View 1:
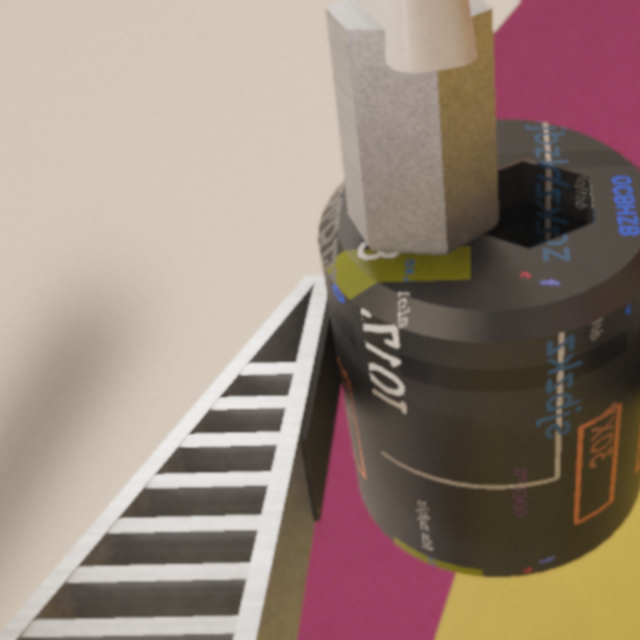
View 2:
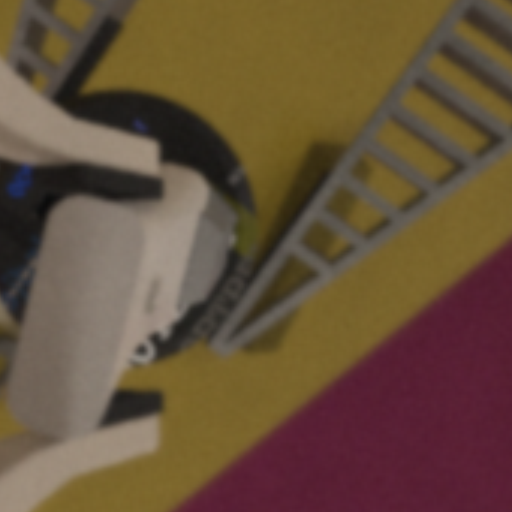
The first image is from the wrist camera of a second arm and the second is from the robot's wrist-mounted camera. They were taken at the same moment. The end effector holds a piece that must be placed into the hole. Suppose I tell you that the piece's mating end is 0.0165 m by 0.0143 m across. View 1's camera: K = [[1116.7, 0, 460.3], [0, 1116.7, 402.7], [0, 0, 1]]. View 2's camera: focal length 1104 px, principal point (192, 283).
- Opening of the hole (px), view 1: (526, 201)
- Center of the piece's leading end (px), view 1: (422, 223)
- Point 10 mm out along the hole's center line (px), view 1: (526, 123)
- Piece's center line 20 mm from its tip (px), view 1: (409, 37)
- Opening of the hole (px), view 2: (93, 215)
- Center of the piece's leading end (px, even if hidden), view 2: (181, 229)
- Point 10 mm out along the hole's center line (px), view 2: (85, 210)
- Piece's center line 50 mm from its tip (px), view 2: (110, 289)
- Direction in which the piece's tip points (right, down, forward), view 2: [0.12, -0.16, 0.98]
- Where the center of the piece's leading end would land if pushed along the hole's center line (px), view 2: (181, 229)
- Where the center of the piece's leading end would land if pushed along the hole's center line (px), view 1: (423, 235)
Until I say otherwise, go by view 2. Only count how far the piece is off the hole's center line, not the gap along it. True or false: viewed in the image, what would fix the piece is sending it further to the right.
False
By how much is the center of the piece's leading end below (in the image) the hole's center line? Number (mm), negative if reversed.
2.0
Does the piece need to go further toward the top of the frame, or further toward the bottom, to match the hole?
Further toward the top
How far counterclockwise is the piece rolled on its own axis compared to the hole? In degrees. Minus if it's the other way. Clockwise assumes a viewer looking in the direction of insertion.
20.1
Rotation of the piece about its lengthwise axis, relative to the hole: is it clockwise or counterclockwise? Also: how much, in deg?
Counterclockwise, 20.1 degrees
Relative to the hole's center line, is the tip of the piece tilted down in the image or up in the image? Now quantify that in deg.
Up, 9.4 degrees
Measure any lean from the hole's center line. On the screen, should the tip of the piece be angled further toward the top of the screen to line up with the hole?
No
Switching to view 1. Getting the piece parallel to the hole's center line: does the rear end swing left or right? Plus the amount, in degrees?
0.0 degrees
